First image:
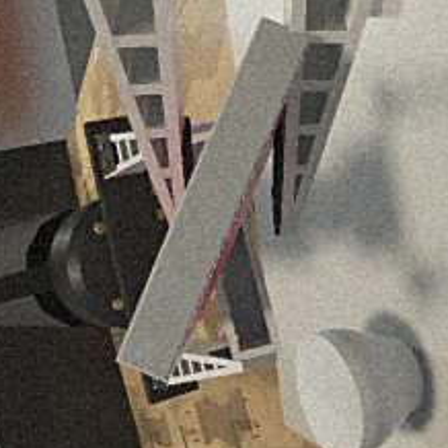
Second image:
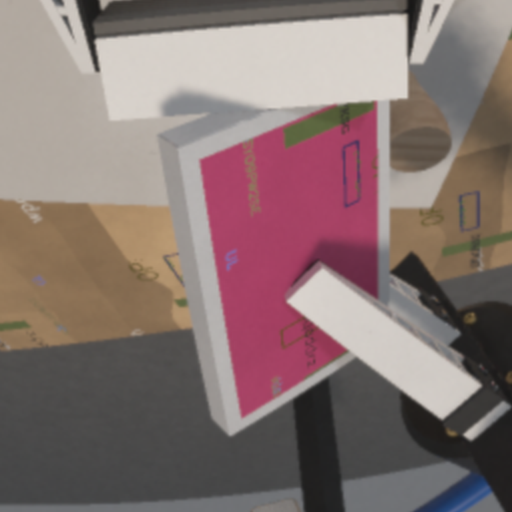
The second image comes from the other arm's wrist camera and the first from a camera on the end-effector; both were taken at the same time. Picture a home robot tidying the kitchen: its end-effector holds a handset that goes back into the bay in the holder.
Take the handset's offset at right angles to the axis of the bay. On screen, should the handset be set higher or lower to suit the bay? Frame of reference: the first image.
lower

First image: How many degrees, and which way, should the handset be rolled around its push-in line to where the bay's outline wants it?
37° counterclockwise.

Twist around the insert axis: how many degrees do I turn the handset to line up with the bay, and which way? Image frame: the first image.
37°, counterclockwise

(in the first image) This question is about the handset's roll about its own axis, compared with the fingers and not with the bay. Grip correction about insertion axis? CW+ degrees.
-24°

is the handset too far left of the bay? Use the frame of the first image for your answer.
yes

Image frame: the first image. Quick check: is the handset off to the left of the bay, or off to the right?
It's off to the left.
